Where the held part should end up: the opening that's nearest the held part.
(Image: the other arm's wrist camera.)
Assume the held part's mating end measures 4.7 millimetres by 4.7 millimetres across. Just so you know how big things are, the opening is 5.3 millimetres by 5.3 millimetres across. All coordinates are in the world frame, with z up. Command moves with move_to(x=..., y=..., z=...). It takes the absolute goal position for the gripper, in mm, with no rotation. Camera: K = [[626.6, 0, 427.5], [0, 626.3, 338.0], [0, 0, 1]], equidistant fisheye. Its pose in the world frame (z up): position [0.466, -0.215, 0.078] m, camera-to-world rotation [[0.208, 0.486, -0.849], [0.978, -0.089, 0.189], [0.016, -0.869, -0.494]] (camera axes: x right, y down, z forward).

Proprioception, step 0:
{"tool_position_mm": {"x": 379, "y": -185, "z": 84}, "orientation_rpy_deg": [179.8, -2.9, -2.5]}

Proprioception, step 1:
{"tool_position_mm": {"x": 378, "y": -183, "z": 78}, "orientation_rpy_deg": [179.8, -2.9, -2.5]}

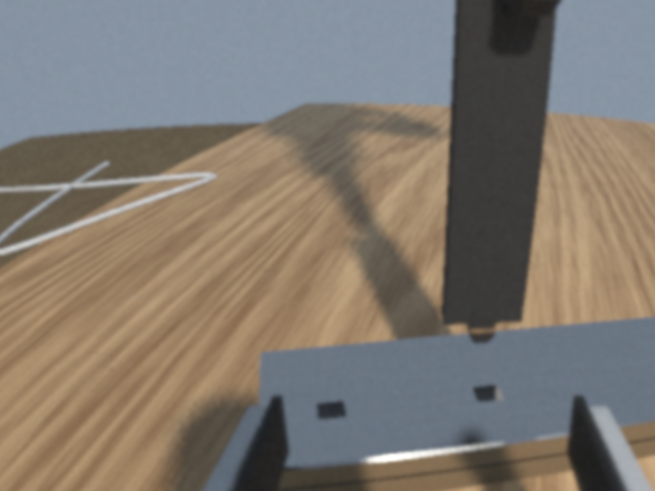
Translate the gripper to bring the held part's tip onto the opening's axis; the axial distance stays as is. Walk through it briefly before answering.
Now at {"x": 378, "y": -183, "z": 78}
Move by {"x": 2, "y": 2, "z": 0}
x: 378 + 2 = 380
y: -183 + 2 = -181
z: 78 + 0 = 78
Final answer: move_to(x=380, y=-181, z=78)
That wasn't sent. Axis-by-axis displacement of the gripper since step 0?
{"x": -1, "y": 2, "z": -6}
